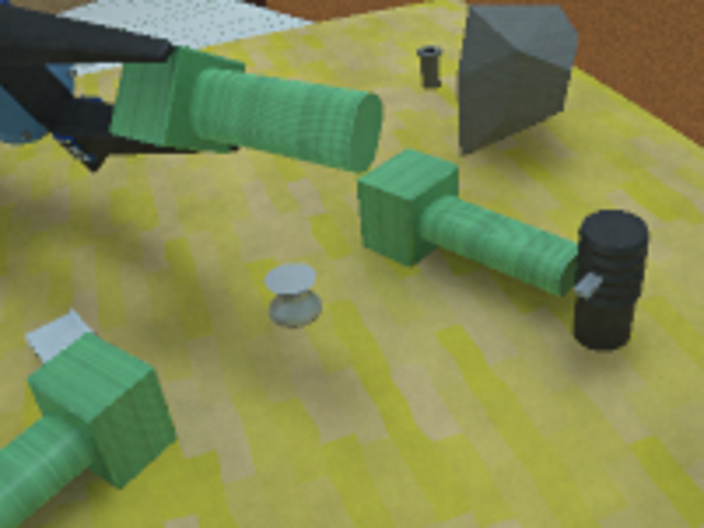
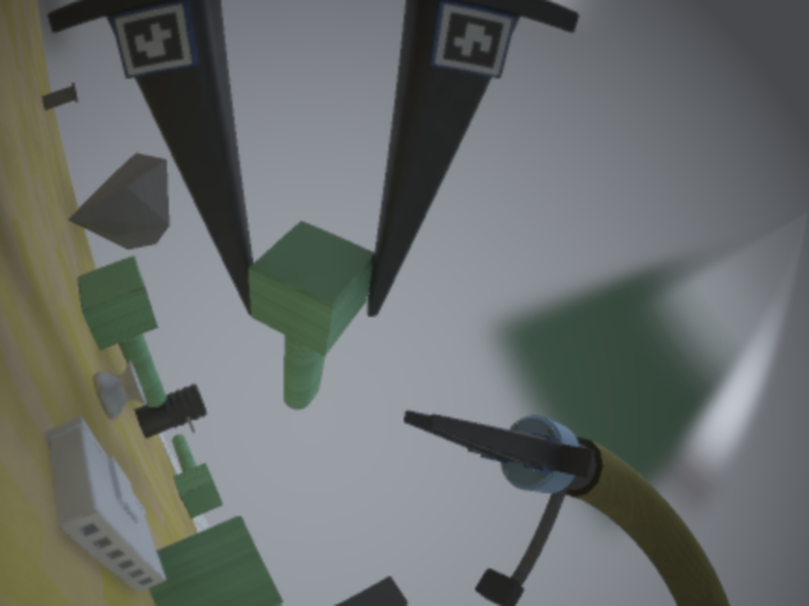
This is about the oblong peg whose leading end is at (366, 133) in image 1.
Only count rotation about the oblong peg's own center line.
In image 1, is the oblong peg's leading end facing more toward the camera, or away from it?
Toward

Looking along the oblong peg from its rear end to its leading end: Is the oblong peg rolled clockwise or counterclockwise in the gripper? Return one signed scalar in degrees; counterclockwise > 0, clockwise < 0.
-31
